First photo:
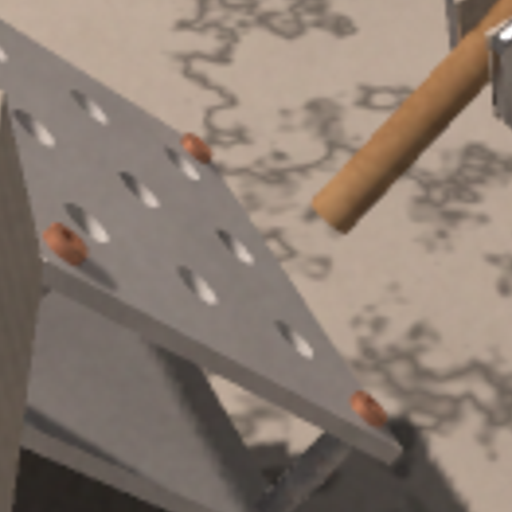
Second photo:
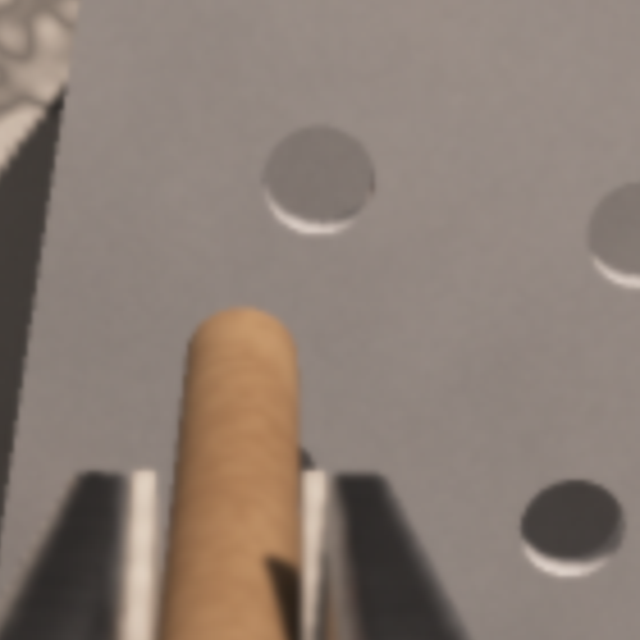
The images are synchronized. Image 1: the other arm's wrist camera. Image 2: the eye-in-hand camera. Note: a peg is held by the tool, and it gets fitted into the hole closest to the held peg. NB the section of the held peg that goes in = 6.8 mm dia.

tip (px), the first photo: (328, 217)
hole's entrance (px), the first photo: (195, 283)
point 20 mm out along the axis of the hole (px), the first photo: (292, 180)
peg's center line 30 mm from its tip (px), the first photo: (475, 61)
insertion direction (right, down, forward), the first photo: [-0.68, 0.73, 0.07]
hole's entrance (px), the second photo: (319, 180)
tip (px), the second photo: (241, 360)
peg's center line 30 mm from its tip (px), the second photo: (232, 581)
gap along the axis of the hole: 19.4 mm
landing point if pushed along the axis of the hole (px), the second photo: (246, 257)
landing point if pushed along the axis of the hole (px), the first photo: (235, 317)
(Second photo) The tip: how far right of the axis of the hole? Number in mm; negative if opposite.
-4.9
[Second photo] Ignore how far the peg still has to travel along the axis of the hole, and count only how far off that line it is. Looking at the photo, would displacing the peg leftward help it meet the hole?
No
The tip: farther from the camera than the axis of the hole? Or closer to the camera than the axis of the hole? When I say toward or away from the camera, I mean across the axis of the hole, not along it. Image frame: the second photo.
farther
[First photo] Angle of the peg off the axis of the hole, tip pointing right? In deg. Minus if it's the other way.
0.0
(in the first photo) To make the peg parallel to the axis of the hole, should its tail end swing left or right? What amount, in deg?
0.0°
